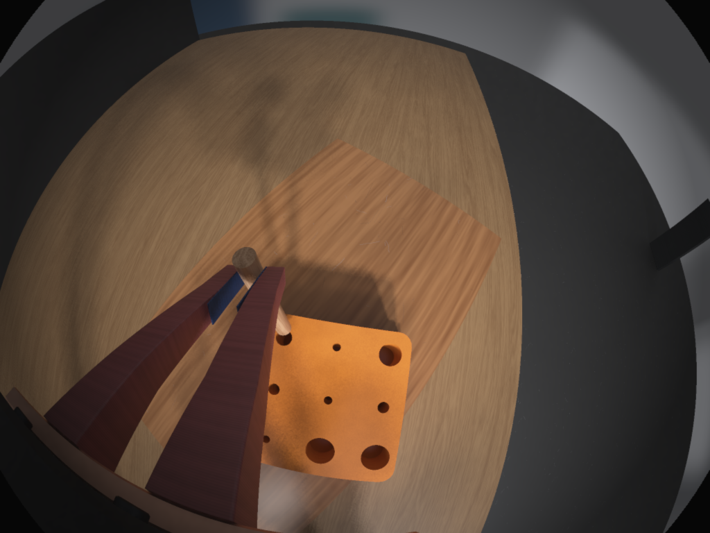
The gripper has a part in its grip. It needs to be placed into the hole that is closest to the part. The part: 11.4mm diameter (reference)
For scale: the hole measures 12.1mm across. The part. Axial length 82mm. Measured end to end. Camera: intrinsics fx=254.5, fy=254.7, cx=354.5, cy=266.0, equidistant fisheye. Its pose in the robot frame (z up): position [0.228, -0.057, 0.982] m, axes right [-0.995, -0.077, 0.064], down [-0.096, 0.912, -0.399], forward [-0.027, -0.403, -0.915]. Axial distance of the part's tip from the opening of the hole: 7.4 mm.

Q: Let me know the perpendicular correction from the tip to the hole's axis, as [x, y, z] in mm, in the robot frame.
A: [0.4, 5.9, 0.0]
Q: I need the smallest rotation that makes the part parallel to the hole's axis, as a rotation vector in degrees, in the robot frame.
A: [-11, -3, 0]
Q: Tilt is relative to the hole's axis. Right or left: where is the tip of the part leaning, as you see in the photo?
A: right
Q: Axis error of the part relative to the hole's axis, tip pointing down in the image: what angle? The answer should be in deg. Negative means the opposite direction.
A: 11
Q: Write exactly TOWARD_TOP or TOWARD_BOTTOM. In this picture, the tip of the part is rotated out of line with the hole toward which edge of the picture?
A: TOWARD_BOTTOM
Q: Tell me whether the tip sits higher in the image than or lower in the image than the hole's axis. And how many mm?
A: 6 mm higher
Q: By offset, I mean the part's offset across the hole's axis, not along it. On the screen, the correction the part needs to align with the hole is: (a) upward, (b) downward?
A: (b) downward
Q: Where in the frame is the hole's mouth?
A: (283, 337)
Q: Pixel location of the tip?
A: (283, 327)
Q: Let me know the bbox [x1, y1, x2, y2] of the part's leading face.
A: [275, 320, 291, 335]
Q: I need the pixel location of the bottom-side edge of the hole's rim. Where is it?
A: (283, 345)
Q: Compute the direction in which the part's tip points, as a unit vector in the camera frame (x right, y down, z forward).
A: [-0.03, 0.57, 0.82]
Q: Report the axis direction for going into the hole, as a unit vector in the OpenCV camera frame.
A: [-0.06, 0.40, 0.91]
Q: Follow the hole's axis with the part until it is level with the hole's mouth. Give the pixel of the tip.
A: (285, 329)
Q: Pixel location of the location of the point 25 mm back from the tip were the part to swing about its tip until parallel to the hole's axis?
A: (275, 320)
